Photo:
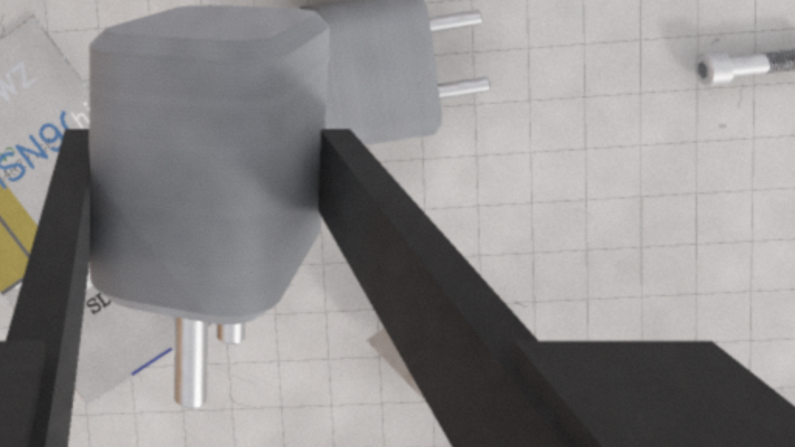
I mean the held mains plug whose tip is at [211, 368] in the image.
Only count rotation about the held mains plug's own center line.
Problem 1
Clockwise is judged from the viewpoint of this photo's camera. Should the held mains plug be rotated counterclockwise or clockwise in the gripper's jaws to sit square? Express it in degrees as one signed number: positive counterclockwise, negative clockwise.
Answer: 22.4

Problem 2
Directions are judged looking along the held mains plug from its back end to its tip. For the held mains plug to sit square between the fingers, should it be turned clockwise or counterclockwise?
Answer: counterclockwise

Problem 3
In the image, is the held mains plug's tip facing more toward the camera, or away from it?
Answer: away
